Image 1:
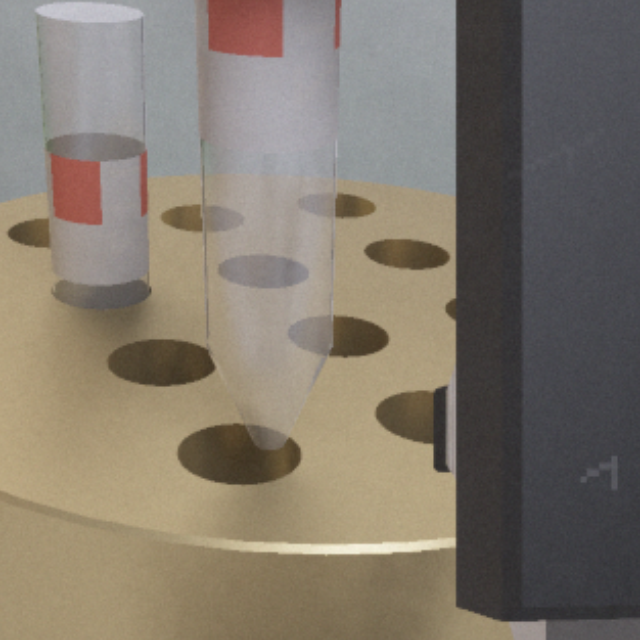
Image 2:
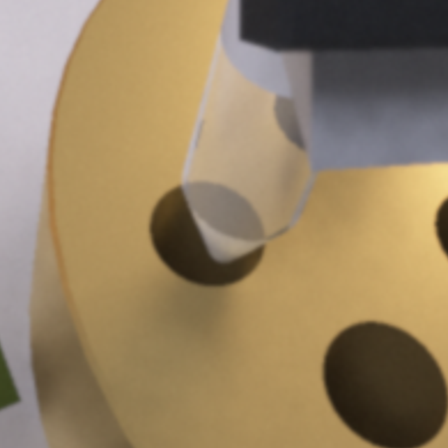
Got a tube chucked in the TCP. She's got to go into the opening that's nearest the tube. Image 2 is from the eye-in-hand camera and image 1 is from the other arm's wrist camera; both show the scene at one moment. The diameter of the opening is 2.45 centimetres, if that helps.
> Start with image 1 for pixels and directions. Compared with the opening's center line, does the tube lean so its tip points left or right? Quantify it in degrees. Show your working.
Tip at [269, 443]
50 mm back along its center line: [268, 191]
If it were straight, that would be at [278, 192]
The difference has a component of 9.7 px left
At about 5.73 px/mm, that's 9.7 / 5.73 = 1.7 mm
Its rear end leans asin(1.7 / 50) = 2° that way, so its tip points right
=> Right, 2°
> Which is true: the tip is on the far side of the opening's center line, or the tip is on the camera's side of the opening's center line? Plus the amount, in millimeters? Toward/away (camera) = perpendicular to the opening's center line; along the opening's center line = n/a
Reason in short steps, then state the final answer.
Image 1: tip at [269, 443], opening at [239, 453]
Image 2: tip at [222, 249], opening at [207, 231]
Let g be the gap along the axis, d the offset away from image 1's camera, and s the offset to the right in image 1
s ≈ 5.8 mm
In image 1 it looks 2.1 mm out along the axis: 0.87 g + 0.49 d - 0.01 s = 2.1
In image 2 it looks 4.0 mm across the axis (right is positive): 0.74 d + 0.68 s = 4.0
Solving: g = 2.4 mm, d = 0.1 mm
=> Far side, 0.1 mm
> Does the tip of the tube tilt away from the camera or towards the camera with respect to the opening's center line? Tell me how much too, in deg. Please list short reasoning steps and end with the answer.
If it were straight, the tube would be seen about 61° from end-on
It's seen about 62° from end-on
Its rear end leans 62 - 61 = 1° away from the camera, so its tip points towards the camera
=> Towards, 1°
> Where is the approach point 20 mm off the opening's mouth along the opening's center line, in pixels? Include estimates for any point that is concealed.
[241, 360]
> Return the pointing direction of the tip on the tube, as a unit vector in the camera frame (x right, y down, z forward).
[-0.04, 0.86, 0.50]
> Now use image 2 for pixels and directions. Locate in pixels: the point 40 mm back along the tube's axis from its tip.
[265, 121]
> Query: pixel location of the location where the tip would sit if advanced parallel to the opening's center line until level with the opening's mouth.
[220, 255]
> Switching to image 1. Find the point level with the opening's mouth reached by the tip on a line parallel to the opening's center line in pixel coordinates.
[269, 453]
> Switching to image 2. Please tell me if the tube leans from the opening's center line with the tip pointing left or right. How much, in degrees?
Right, 1°
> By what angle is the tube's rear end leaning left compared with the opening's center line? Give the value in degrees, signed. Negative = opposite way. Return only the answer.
+1
